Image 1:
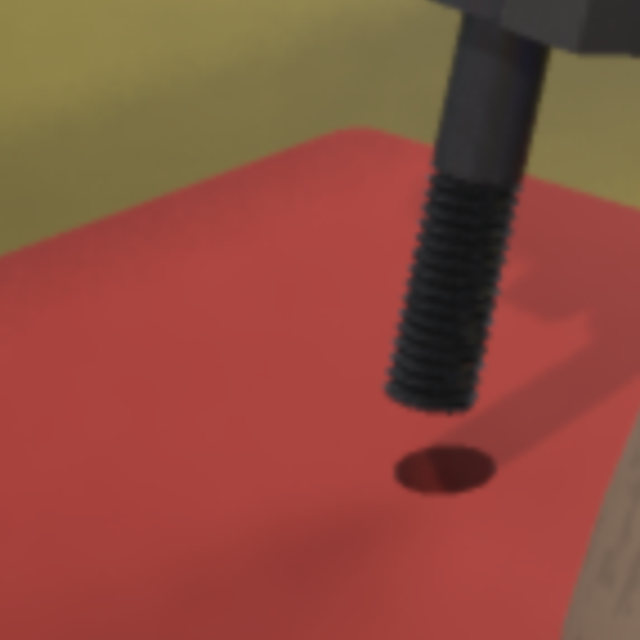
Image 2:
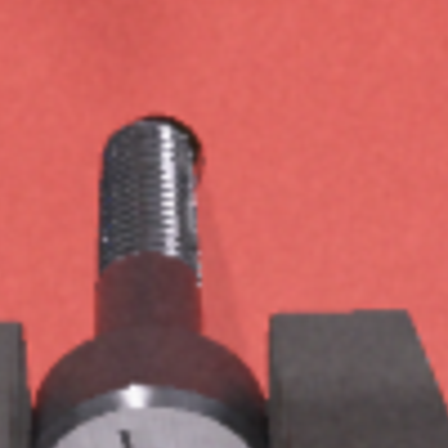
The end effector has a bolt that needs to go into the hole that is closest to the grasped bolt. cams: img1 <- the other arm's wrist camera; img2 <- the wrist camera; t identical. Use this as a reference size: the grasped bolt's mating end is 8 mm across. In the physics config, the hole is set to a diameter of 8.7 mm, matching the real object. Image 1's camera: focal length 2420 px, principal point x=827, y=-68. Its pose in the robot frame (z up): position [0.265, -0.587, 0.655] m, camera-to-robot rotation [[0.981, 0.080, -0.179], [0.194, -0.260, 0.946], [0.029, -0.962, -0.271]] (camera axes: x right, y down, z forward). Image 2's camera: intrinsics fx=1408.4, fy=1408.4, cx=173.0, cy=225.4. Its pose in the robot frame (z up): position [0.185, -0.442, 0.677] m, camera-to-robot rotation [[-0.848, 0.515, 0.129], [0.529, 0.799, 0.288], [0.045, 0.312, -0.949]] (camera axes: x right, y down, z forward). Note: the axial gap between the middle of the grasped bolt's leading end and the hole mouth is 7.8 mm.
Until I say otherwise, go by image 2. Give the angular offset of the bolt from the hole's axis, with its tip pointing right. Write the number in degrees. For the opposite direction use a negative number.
2.8

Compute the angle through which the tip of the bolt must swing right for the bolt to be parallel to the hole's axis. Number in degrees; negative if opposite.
-2.8

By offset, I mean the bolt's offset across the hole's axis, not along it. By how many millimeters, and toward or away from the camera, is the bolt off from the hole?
3 mm toward the camera.

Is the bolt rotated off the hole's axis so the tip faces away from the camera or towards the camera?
Towards

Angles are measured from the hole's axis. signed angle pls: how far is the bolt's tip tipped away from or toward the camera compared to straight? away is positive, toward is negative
-14.6°

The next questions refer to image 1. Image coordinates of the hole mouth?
x=445, y=469

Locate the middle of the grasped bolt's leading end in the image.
x=428, y=399

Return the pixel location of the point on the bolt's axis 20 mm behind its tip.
x=478, y=166

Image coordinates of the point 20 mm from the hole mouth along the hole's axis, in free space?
x=441, y=250

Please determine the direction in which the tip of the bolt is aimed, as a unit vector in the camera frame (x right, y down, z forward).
[-0.22, 0.97, 0.10]

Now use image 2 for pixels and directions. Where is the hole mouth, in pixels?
x=156, y=161

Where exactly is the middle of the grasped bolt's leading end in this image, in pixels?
x=146, y=158

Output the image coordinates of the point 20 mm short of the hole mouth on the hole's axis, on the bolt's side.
x=165, y=231

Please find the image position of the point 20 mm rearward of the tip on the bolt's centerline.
x=148, y=298

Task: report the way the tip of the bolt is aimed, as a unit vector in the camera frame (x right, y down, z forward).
[-0.02, -0.54, 0.84]

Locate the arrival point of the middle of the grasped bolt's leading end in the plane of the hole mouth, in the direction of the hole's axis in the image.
x=144, y=135

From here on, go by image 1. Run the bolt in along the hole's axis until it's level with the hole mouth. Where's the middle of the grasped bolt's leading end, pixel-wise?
x=430, y=484

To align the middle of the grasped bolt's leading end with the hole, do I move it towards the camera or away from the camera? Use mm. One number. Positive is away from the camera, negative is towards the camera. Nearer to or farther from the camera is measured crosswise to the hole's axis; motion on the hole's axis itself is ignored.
2

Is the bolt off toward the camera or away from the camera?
toward the camera
